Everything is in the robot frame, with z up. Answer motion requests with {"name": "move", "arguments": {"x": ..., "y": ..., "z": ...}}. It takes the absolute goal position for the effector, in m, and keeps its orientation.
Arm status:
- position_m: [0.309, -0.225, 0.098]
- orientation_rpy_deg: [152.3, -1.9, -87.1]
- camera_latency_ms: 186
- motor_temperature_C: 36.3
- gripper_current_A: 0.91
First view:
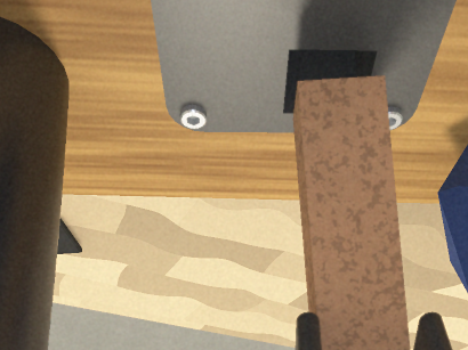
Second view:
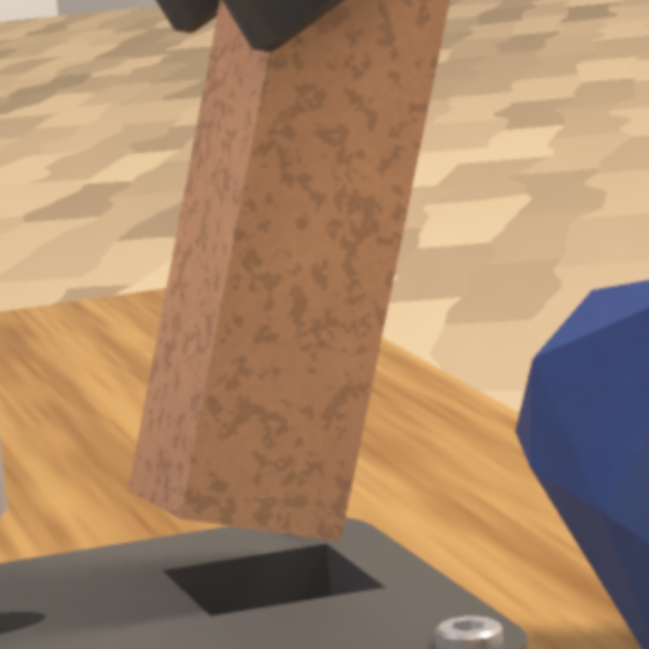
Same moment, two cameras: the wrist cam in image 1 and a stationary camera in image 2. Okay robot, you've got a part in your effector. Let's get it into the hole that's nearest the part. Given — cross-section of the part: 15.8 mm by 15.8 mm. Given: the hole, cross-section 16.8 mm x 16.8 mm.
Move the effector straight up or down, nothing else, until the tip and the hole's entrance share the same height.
{"name": "move", "arguments": {"x": 0.309, "y": -0.225, "z": 0.091}}
